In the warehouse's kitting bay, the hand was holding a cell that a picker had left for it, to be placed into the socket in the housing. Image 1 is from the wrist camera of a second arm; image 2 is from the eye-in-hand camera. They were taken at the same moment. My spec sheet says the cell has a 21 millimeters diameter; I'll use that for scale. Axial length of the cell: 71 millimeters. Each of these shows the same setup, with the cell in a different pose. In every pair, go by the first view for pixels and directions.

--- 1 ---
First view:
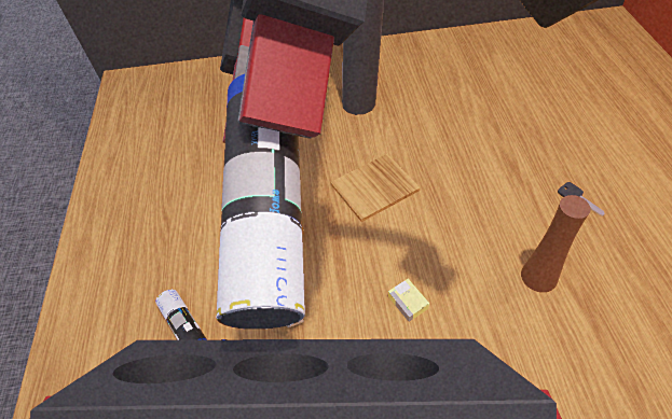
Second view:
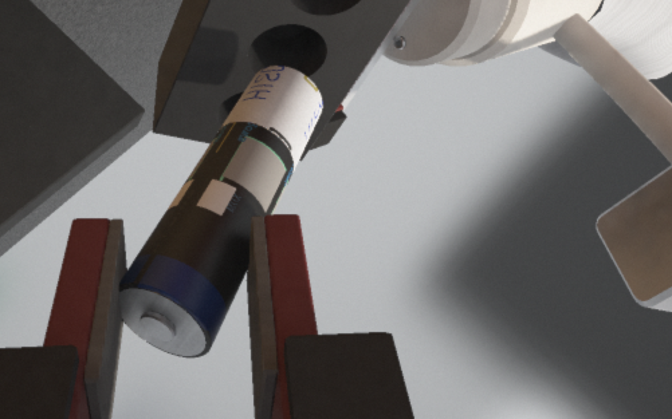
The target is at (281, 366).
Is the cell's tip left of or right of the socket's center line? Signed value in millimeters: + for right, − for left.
-5.0
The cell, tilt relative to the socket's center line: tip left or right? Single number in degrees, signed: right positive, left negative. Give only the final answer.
+1
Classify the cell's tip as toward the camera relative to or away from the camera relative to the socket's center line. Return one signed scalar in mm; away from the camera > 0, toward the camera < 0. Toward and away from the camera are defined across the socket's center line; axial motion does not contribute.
0.0
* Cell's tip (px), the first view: (261, 319)
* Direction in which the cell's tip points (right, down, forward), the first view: [0.08, 0.89, -0.45]

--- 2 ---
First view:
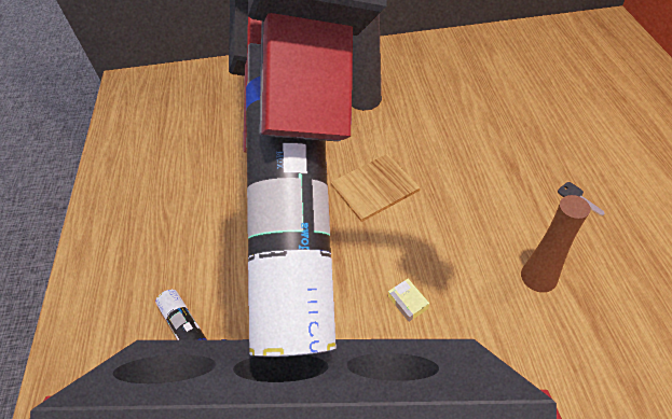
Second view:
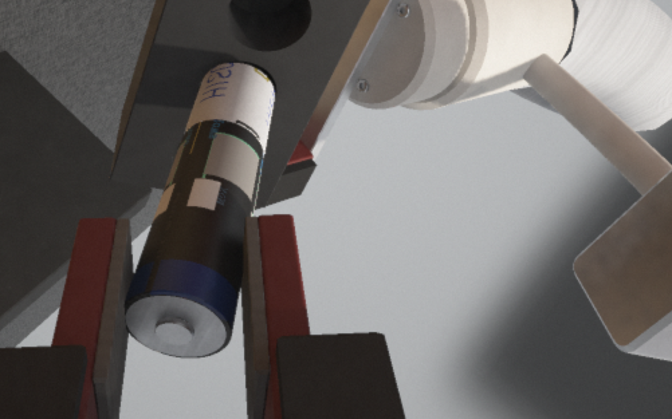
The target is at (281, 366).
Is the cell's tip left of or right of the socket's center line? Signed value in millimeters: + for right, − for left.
+2.8
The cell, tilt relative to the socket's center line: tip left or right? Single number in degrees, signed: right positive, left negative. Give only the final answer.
+3
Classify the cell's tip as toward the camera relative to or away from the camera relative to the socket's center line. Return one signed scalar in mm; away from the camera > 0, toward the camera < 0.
+0.7
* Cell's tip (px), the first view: (293, 352)
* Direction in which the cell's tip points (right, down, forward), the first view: [0.06, 0.98, -0.21]

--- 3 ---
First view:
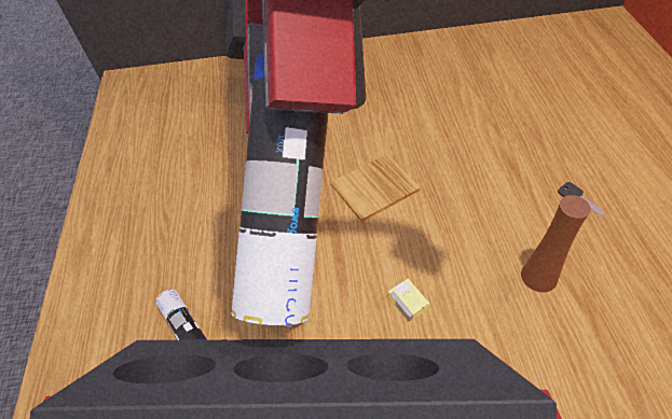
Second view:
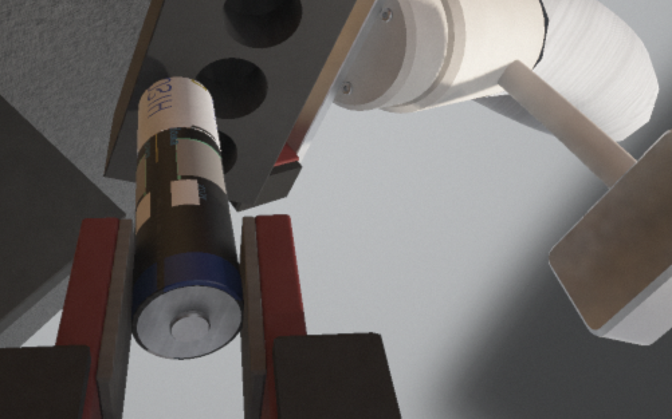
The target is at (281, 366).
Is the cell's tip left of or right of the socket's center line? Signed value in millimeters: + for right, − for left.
-3.0
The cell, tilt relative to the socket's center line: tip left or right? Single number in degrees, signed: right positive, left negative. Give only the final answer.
-4
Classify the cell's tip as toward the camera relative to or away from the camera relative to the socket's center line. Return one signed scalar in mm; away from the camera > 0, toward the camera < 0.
+15.8
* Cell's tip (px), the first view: (270, 316)
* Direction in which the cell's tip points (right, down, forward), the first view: [-0.10, 1.00, 0.00]

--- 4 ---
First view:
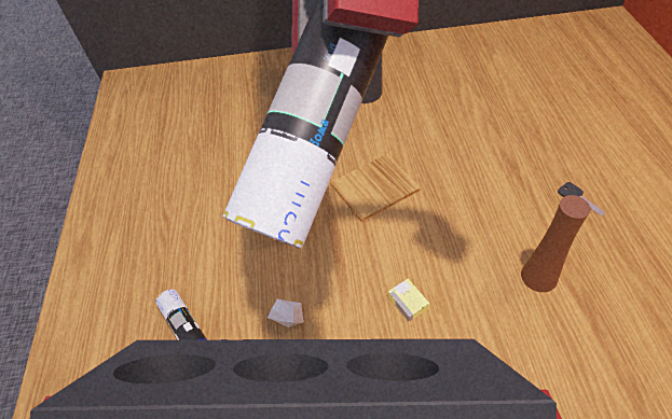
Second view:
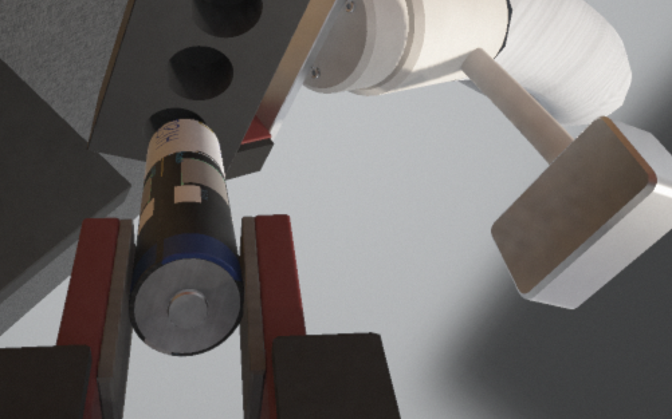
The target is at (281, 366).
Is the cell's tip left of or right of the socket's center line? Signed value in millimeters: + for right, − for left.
-5.3
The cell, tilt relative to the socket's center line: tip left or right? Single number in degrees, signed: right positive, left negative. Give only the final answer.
-21
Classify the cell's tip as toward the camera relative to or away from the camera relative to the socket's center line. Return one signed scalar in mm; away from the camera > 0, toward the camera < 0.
+3.4
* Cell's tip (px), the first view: (262, 234)
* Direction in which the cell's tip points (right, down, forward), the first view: [-0.37, 0.92, -0.13]

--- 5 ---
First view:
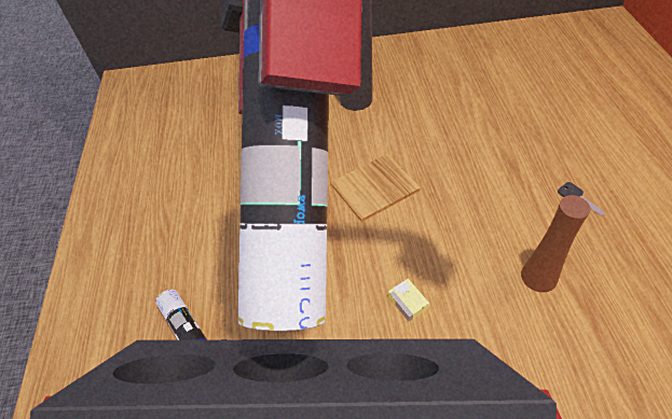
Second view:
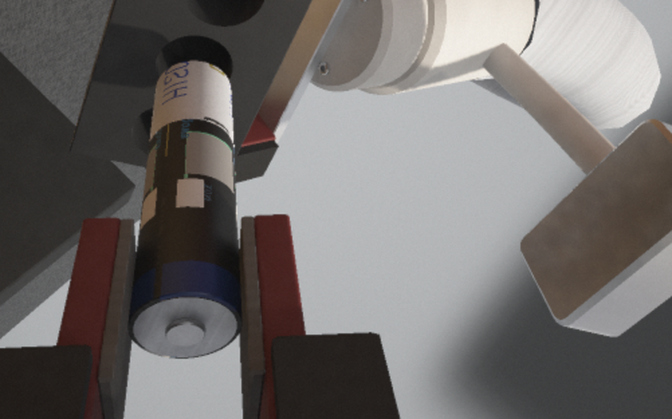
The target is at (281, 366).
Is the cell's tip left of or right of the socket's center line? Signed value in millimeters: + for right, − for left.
0.0
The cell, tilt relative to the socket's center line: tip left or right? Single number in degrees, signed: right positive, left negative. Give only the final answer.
0
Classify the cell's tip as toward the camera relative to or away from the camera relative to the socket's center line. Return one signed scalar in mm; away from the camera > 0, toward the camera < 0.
0.0
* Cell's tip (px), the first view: (282, 321)
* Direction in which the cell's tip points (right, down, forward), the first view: [-0.02, 1.00, -0.02]
